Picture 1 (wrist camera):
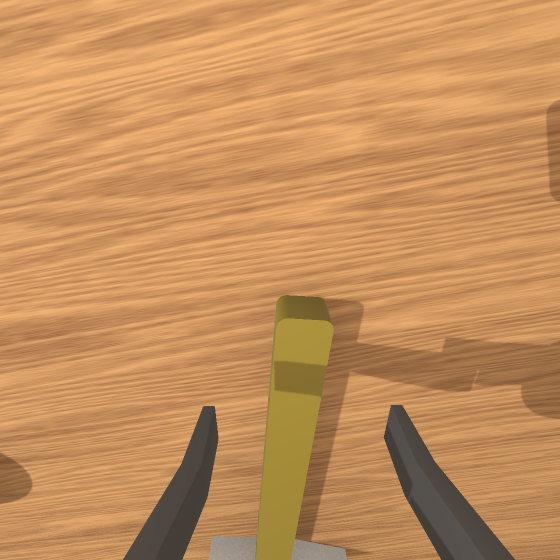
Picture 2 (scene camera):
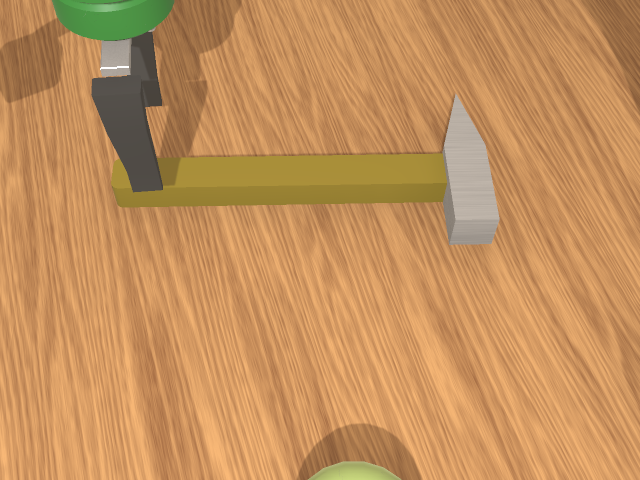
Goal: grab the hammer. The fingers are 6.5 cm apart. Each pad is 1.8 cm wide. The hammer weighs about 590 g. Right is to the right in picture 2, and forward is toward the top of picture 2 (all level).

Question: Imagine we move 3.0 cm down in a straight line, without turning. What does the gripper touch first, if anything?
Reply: Nothing
